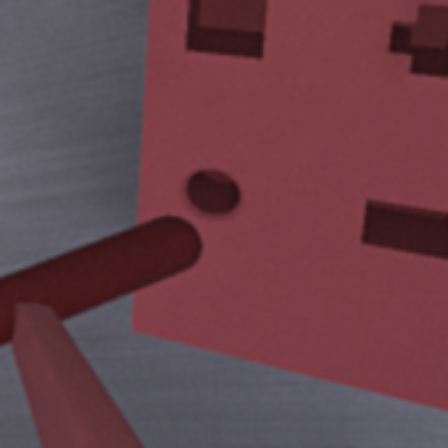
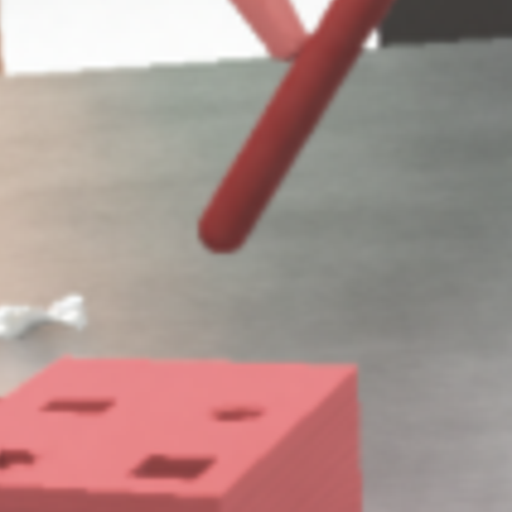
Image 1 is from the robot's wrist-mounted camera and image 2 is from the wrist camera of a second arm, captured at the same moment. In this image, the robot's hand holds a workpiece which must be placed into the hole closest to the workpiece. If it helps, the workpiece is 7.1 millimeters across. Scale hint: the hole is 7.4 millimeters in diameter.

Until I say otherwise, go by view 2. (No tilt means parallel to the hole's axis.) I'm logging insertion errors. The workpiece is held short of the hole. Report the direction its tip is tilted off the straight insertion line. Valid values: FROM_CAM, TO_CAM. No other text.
FROM_CAM
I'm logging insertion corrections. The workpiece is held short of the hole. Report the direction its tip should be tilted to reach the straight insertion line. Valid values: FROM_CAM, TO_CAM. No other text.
TO_CAM
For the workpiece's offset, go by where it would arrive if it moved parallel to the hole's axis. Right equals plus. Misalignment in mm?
-2.4 mm
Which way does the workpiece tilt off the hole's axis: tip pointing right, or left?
Left
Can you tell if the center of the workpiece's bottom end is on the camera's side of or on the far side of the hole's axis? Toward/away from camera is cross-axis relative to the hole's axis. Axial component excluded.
Camera's side
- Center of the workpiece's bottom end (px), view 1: [191, 235]
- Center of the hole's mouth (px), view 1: [212, 194]
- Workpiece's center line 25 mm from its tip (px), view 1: [34, 298]
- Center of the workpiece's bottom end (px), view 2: [210, 249]
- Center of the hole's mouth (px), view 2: [236, 412]
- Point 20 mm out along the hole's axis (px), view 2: [229, 273]
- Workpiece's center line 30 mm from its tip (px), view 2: [324, 62]
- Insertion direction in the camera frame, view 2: [0.07, 0.95, 0.30]
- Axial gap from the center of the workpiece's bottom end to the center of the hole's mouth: 24.7 mm
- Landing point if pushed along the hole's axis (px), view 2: [219, 423]
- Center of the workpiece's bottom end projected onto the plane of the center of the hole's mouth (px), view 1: [218, 159]
